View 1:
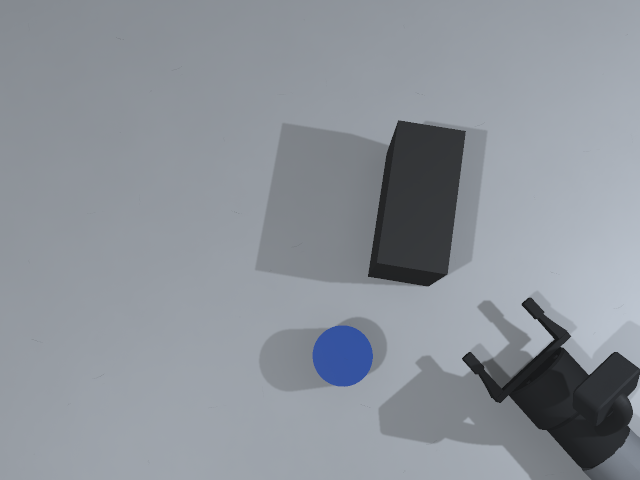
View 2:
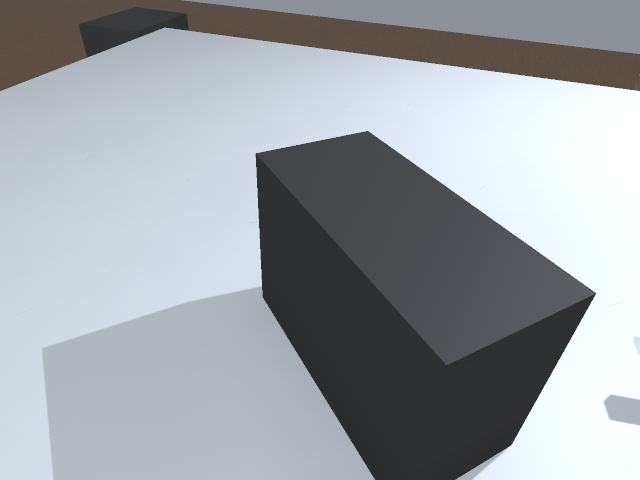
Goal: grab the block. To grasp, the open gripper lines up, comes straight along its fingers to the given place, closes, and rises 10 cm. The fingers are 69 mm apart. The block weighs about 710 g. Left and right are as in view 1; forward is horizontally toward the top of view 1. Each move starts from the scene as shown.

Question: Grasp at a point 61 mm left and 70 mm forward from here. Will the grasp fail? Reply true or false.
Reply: true

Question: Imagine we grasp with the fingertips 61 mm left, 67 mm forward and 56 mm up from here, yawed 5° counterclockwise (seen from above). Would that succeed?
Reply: No

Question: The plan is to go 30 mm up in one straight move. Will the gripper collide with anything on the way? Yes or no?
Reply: No

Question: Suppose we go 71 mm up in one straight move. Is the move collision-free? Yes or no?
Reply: Yes
